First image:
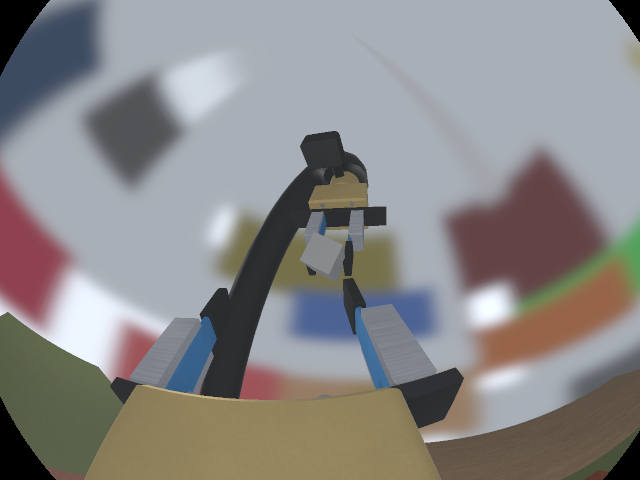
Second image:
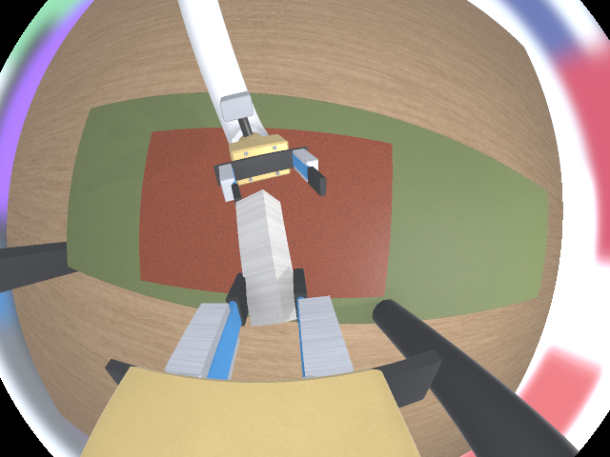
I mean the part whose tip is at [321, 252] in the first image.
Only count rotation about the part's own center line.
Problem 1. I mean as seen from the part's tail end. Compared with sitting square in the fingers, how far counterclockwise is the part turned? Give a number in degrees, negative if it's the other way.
24
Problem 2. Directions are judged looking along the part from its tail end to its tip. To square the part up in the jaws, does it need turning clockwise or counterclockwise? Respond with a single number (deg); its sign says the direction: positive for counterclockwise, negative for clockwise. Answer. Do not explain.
-24
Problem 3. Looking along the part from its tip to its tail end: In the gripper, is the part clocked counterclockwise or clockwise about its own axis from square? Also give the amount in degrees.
24° clockwise
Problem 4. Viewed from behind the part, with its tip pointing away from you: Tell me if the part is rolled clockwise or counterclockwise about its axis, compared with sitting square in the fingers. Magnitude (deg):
24° counterclockwise
